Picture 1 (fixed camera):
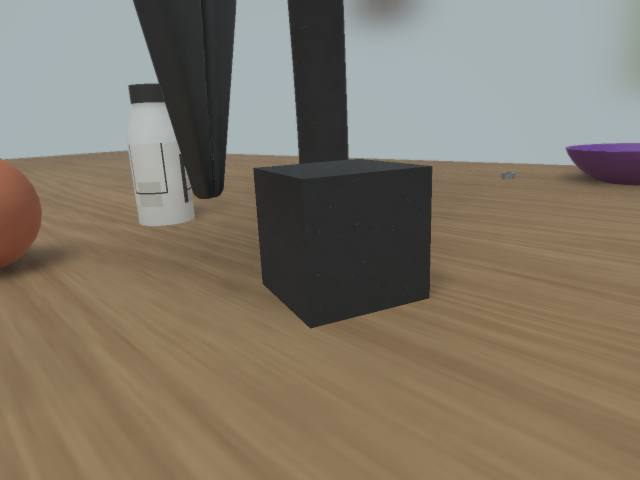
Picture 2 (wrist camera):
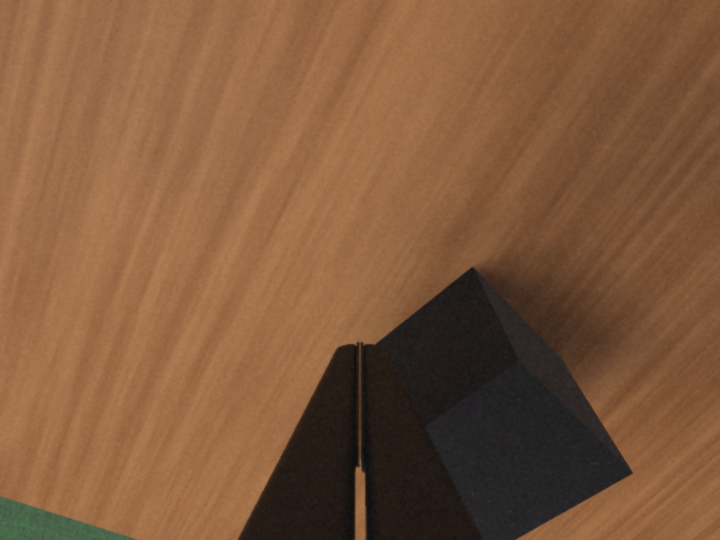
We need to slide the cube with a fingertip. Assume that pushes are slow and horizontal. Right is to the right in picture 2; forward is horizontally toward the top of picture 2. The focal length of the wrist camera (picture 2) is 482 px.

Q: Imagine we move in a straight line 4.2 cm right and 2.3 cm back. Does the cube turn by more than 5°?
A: Yes

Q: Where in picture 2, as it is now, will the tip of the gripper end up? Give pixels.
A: [511, 420]
